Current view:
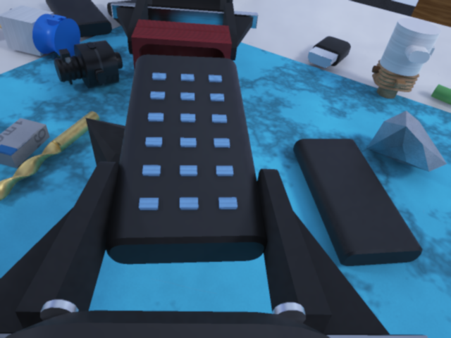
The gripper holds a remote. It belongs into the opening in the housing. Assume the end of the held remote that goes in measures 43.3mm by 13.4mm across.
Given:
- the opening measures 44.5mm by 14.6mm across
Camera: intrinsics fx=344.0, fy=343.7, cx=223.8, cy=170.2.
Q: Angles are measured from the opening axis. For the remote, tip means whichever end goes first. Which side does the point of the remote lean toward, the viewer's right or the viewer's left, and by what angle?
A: The viewer's left, 3°
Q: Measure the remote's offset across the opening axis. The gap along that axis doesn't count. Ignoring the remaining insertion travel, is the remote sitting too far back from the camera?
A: No.
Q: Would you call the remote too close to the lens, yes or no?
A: Yes
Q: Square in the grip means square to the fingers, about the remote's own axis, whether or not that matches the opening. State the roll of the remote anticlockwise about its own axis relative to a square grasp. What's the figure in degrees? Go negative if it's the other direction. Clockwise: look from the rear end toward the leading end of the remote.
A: 0
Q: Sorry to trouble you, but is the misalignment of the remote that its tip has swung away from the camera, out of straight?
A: No
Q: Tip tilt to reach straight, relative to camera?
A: 8° away from the camera.
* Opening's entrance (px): (182, 59)
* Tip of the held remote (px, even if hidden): (186, 68)
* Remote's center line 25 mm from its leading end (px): (187, 104)
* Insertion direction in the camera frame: [-0.05, -0.66, 0.75]
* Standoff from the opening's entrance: 30.7 mm
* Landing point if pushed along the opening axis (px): (188, 42)
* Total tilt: 8°
